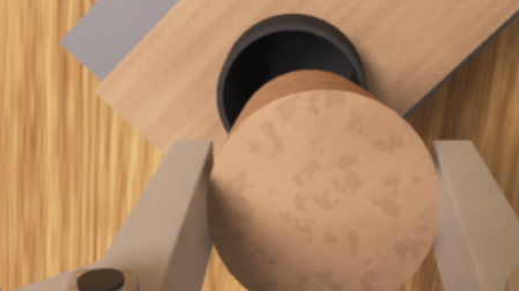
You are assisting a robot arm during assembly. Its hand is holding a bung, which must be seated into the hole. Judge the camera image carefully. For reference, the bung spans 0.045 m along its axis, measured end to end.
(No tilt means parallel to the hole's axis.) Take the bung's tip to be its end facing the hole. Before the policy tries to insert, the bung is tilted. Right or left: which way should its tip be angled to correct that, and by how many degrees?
Right, 3 degrees
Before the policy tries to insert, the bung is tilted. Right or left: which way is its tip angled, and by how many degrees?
Left, 3 degrees
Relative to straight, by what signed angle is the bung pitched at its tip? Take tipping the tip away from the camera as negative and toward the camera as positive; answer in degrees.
-7°
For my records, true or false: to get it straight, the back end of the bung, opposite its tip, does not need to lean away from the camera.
False
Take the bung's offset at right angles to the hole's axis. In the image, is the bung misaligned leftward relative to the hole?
No
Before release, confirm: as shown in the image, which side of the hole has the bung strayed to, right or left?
Right
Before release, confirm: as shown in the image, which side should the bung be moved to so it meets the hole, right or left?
Left
